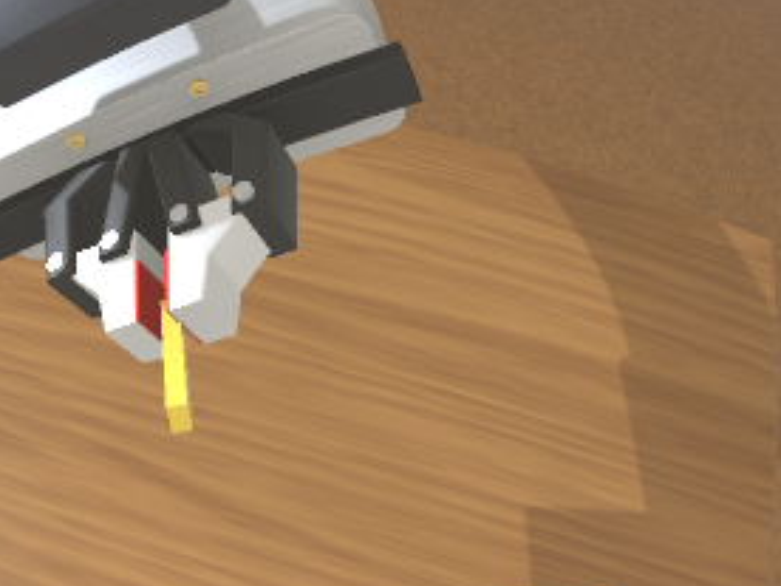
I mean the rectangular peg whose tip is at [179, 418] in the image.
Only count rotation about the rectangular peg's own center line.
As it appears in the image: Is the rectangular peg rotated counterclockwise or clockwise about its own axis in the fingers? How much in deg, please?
Clockwise, 21 degrees
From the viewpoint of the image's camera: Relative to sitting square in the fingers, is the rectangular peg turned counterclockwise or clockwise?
Clockwise
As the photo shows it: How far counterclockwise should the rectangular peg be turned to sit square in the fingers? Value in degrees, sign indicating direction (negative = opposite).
+21
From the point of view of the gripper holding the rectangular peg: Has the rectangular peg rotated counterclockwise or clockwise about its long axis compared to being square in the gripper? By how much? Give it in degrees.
Counterclockwise, 21 degrees
